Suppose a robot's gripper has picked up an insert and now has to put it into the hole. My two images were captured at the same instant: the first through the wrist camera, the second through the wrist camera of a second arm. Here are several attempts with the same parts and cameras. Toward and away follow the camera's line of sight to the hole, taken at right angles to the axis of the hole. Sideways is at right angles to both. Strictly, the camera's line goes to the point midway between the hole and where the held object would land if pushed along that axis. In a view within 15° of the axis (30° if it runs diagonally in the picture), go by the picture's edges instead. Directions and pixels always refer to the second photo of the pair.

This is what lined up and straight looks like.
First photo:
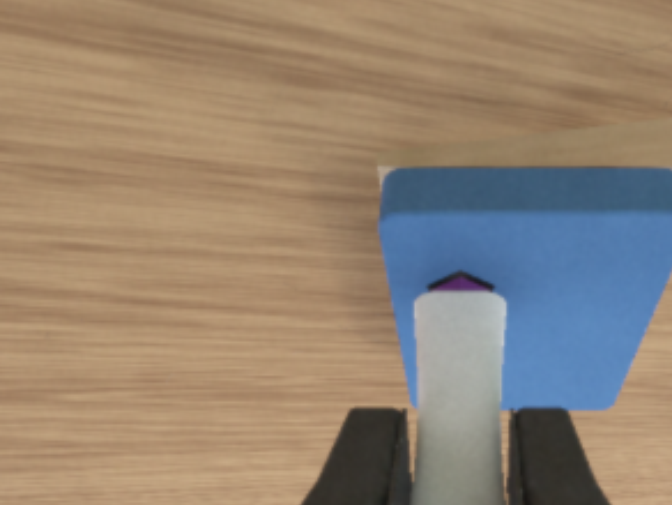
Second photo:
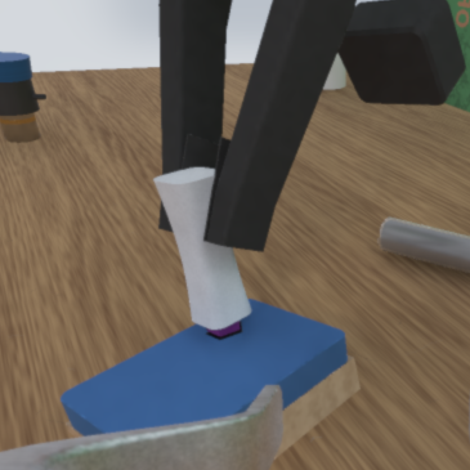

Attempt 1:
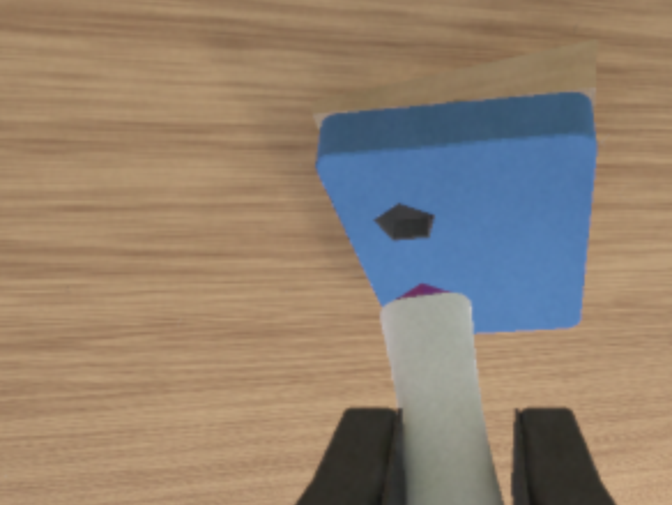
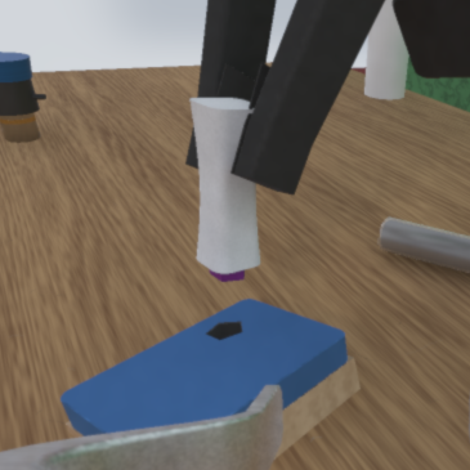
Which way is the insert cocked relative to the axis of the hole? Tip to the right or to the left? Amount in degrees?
Left, 10.5°
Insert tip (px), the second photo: (228, 274)
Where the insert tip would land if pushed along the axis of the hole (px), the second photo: (241, 329)

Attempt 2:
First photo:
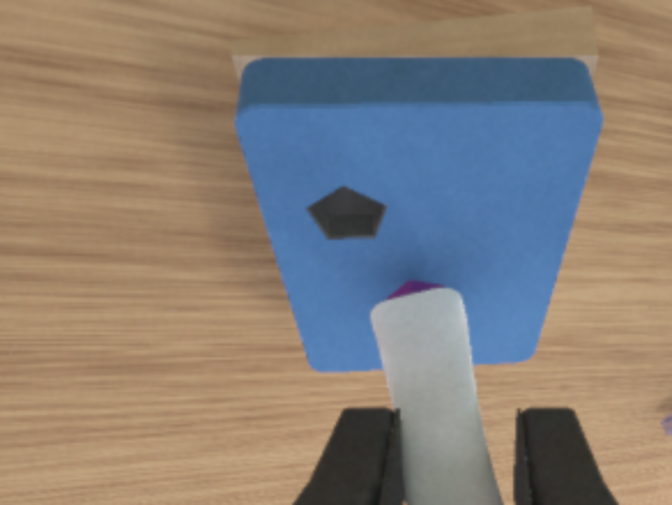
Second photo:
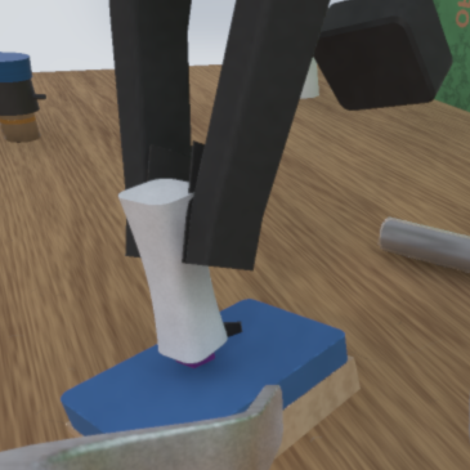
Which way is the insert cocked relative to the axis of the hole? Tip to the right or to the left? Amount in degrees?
Left, 2.9°
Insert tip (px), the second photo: (196, 357)
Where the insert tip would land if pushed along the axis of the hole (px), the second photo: (198, 365)

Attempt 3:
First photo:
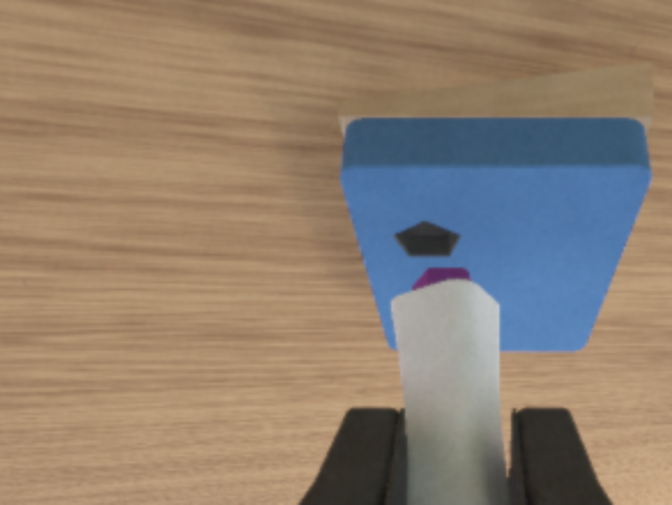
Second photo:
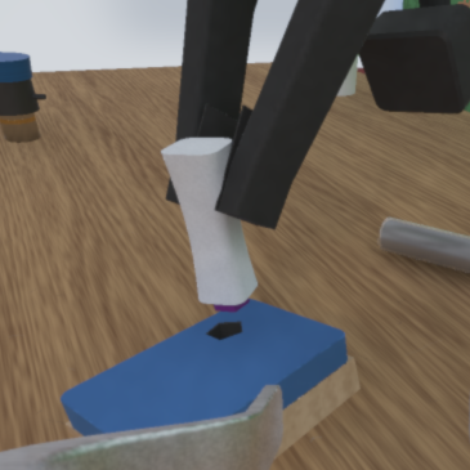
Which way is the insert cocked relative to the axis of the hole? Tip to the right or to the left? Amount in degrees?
Left, 0.5°
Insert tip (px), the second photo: (231, 304)
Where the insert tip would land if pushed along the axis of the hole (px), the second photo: (237, 329)

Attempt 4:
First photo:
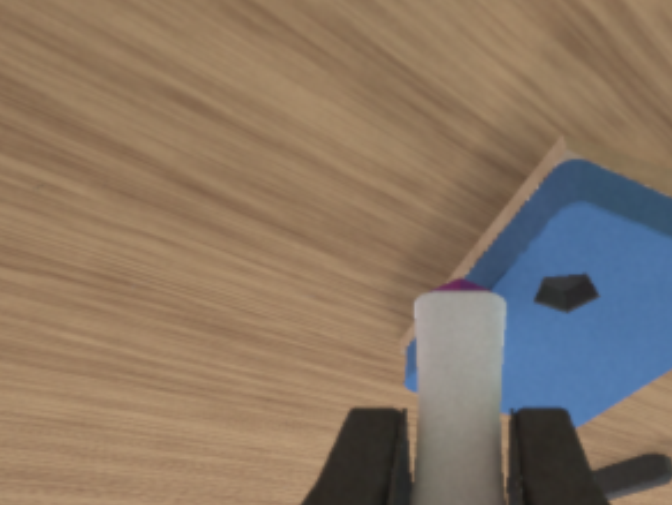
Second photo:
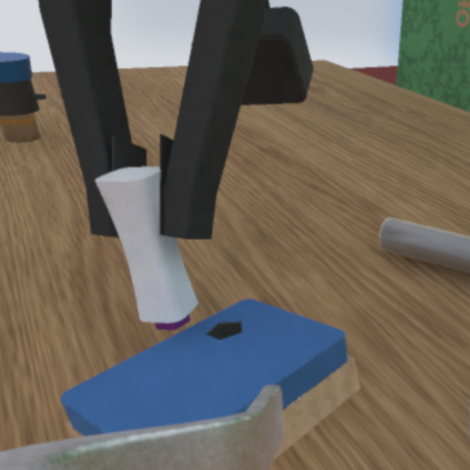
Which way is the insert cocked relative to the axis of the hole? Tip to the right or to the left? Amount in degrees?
Left, 0.4°
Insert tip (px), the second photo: (173, 323)
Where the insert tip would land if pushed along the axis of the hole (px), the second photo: (174, 326)

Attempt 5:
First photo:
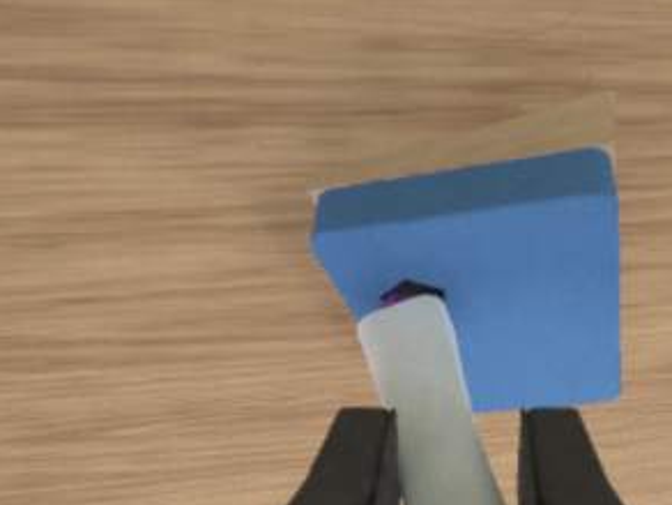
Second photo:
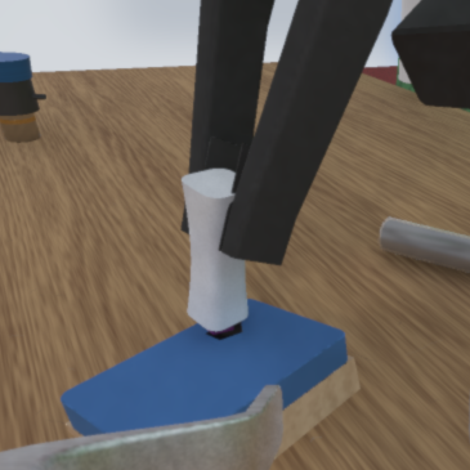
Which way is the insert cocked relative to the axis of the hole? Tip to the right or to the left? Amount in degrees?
Left, 10.4°
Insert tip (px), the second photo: (218, 324)
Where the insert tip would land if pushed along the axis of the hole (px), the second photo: (219, 328)
